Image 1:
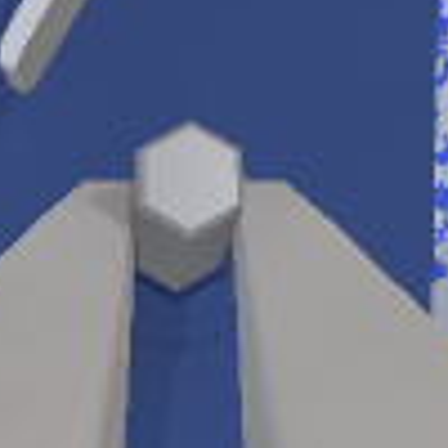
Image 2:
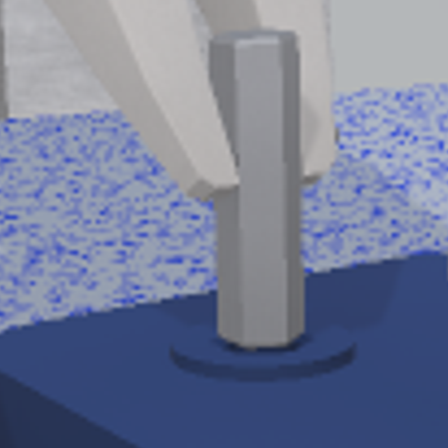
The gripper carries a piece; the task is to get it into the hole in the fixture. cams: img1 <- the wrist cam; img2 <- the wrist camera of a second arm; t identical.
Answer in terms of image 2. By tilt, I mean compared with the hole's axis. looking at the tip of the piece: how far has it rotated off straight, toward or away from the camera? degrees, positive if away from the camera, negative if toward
+2°
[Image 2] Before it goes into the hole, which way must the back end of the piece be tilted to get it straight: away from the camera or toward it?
The back end must be tilted 2° away from the camera.
